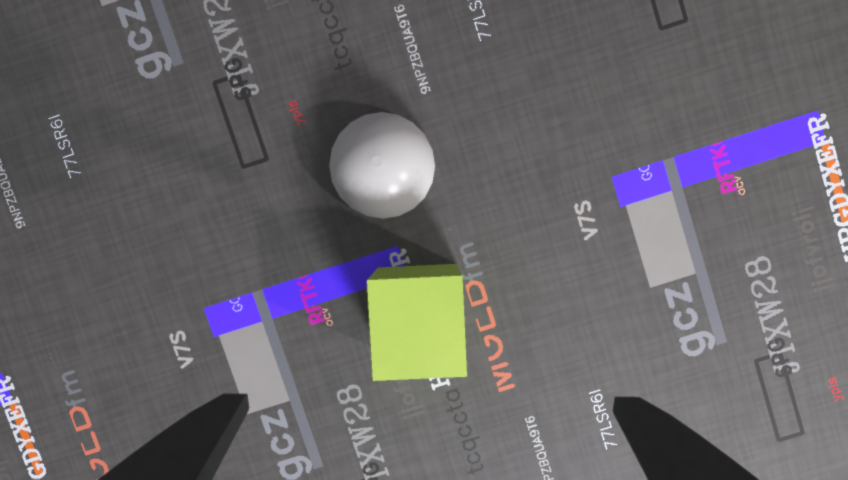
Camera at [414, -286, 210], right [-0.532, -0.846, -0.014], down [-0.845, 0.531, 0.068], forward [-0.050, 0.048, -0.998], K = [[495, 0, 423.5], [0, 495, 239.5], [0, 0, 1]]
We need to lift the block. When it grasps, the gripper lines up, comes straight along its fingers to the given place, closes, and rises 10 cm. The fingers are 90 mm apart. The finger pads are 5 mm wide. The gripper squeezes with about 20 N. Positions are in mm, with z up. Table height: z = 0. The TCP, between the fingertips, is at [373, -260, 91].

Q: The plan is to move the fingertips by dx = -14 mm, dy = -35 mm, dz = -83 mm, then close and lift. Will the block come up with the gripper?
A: No.
